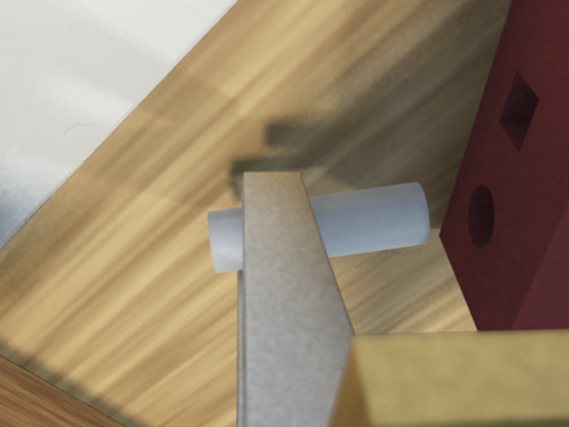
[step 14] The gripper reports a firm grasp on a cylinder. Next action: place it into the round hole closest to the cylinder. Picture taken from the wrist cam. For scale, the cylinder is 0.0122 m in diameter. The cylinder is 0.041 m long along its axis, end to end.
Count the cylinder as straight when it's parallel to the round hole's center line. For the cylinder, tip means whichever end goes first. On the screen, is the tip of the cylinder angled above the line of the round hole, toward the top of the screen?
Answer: Yes
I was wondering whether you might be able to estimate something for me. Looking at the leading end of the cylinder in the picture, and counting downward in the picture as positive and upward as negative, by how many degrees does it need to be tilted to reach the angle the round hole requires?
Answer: +9.2°
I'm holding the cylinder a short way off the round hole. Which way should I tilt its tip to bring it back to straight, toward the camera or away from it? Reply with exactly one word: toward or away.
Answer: away
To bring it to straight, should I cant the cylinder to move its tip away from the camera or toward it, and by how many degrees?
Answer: Tip away from the camera, 4.5°
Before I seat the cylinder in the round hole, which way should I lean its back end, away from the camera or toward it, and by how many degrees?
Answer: Toward the camera, by 4.5 degrees.
